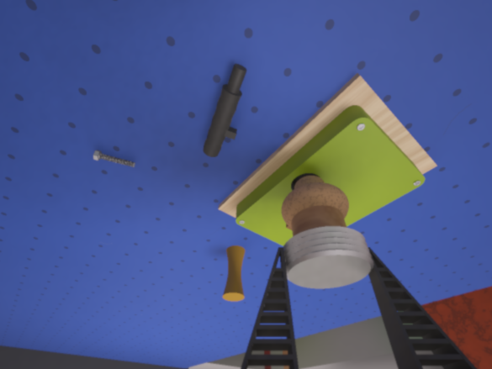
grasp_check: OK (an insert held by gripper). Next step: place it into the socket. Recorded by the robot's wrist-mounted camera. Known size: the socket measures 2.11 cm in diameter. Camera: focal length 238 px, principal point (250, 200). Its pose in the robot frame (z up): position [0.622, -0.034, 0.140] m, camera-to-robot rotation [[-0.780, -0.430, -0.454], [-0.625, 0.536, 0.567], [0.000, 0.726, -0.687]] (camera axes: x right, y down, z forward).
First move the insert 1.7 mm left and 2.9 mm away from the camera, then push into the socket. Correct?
Not yet. Swing the insert's rear end 2 degrees towards the camera, pivoting on its tip. Then make that move, and guide it straight in.

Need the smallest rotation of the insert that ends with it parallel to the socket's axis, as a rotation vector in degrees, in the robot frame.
[2, 1, 0]

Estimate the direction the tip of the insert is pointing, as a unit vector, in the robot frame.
[0.02, -0.04, -1.00]

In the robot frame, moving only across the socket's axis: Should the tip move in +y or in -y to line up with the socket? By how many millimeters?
3.0 mm +y
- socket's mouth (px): (306, 184)
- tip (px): (309, 185)
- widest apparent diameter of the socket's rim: 31 px
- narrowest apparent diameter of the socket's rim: 22 px
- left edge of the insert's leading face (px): (295, 189)
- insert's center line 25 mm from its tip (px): (315, 216)
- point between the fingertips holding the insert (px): (322, 249)
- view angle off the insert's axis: 47 degrees
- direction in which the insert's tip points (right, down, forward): [0.01, -0.76, 0.65]
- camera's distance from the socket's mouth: 16.8 cm
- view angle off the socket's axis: 44 degrees
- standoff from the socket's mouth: 4.7 mm
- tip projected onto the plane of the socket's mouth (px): (308, 181)
